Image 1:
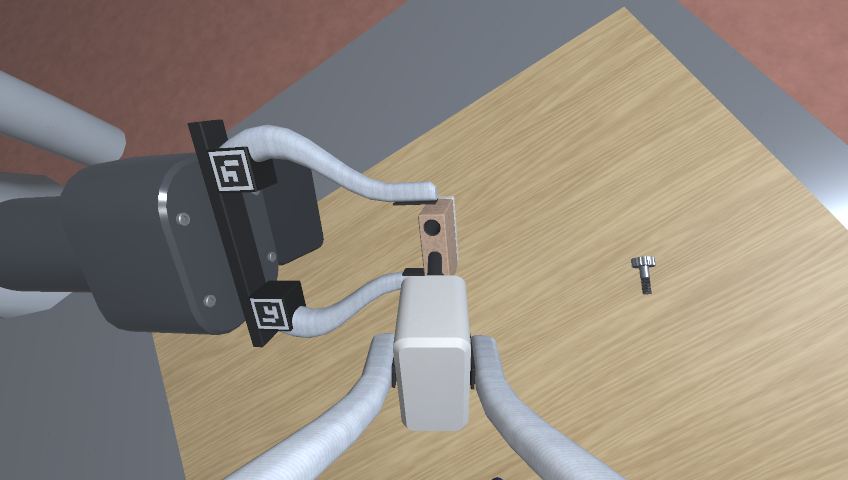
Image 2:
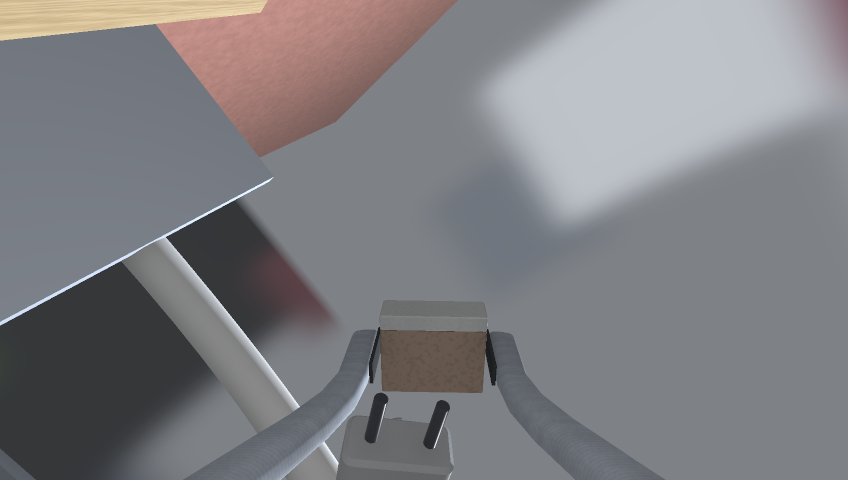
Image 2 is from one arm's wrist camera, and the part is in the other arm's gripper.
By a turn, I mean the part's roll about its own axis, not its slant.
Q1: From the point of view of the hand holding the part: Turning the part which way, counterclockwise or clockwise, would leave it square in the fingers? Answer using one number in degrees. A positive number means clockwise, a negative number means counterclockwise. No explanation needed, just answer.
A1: +2
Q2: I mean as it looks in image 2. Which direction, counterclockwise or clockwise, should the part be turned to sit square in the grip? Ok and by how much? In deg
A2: counterclockwise, 2°
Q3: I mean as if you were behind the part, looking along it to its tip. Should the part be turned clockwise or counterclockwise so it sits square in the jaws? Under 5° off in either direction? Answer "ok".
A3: ok
